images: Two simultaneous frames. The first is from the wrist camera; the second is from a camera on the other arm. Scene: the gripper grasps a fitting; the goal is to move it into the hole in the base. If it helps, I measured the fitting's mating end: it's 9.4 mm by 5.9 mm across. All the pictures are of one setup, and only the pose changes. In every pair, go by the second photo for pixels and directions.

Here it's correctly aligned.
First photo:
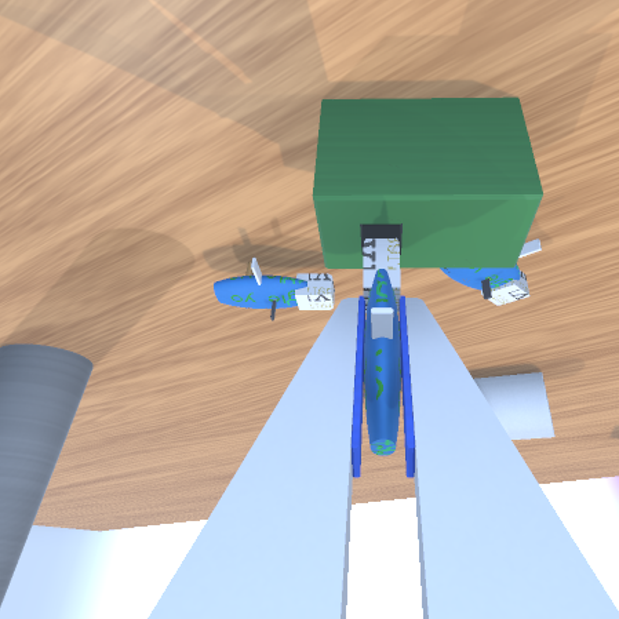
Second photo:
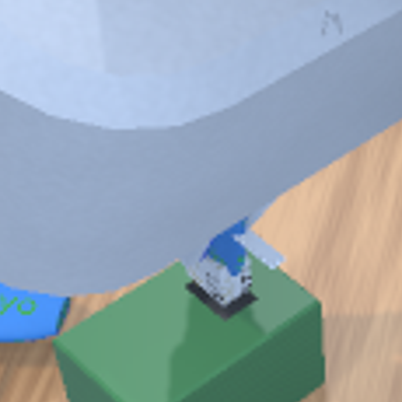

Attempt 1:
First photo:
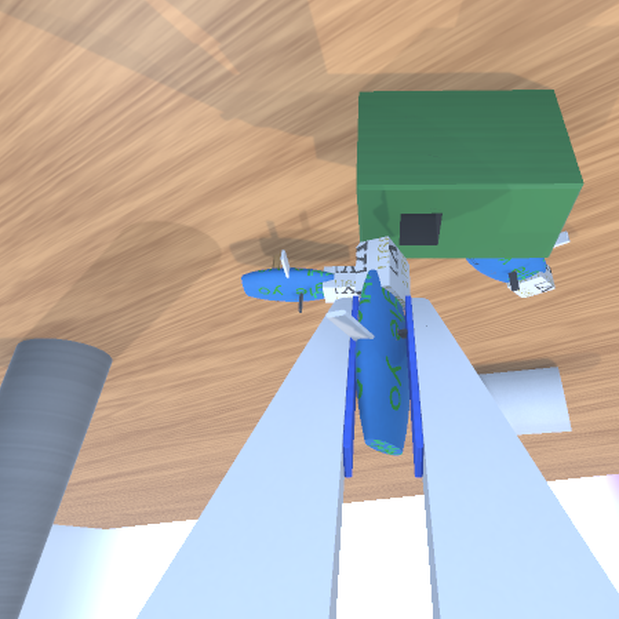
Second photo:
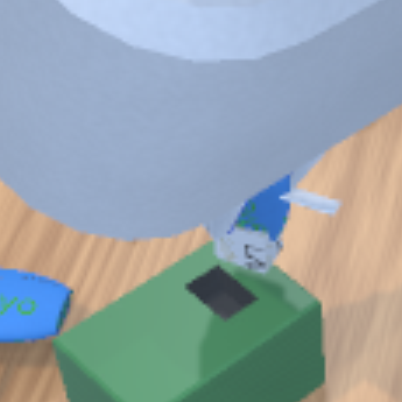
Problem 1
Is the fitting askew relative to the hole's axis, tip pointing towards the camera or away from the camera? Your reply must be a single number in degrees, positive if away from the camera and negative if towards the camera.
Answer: 0
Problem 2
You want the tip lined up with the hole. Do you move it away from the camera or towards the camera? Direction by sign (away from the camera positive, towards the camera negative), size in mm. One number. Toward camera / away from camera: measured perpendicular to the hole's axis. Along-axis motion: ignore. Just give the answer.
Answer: -3.8
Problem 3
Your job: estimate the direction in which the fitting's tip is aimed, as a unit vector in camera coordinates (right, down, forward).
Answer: [-0.09, 0.66, 0.75]

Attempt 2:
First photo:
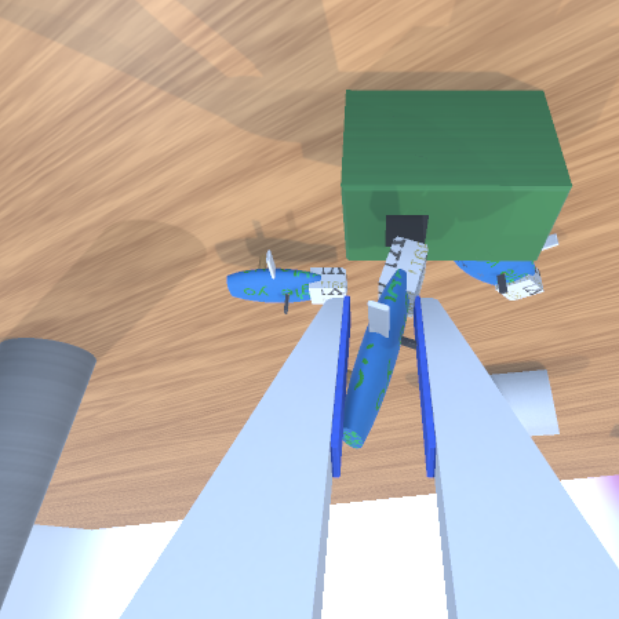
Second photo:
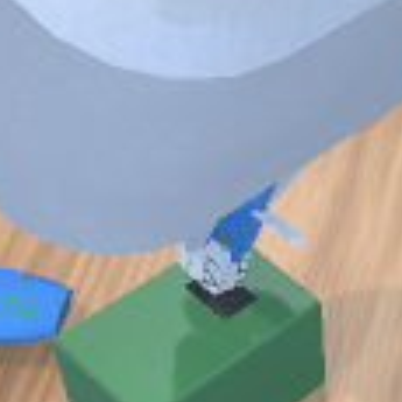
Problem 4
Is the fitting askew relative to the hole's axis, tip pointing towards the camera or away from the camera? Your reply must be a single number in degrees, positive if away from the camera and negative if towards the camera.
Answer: -10
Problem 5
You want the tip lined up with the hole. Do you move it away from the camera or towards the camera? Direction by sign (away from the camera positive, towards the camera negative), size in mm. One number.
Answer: -0.6
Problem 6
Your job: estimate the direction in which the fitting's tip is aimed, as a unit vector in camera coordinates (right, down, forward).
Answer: [-0.29, 0.79, 0.55]

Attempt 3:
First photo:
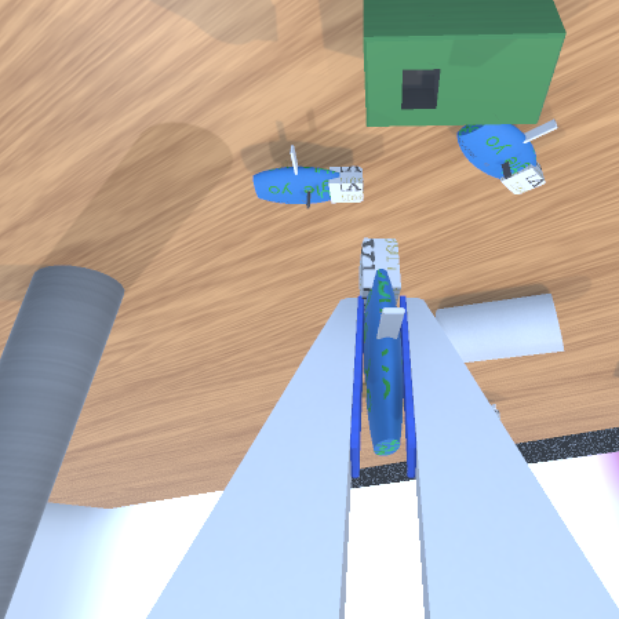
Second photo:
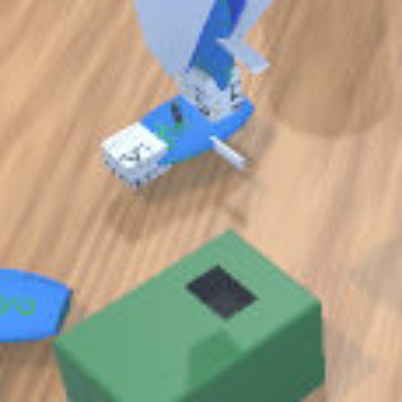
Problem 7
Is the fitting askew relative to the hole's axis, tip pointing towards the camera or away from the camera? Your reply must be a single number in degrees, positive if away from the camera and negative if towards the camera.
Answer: 1
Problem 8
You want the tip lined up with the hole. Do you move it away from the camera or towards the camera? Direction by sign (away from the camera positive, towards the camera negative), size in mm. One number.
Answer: -12.9
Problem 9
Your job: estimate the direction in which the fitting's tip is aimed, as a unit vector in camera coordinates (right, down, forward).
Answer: [-0.06, 0.65, 0.76]

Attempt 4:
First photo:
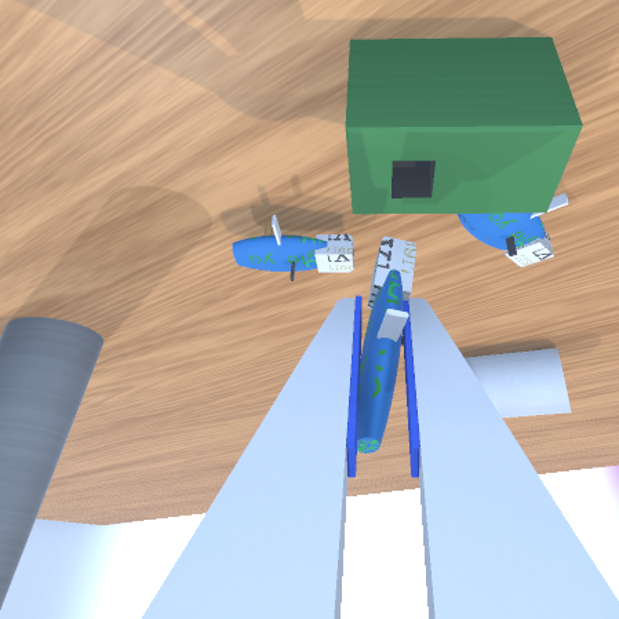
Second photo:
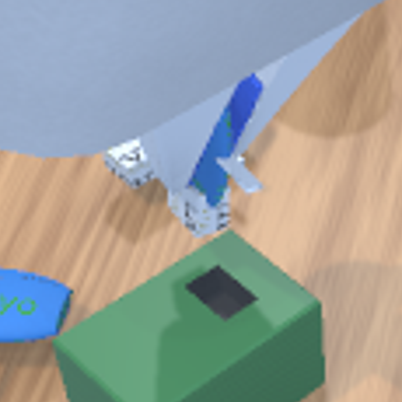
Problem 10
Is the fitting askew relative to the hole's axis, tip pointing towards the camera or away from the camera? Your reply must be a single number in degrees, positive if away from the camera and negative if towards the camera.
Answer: -5
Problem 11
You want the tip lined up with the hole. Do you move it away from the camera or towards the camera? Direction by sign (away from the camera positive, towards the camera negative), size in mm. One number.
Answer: -8.9
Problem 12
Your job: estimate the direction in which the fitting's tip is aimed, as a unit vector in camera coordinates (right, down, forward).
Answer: [-0.18, 0.73, 0.66]
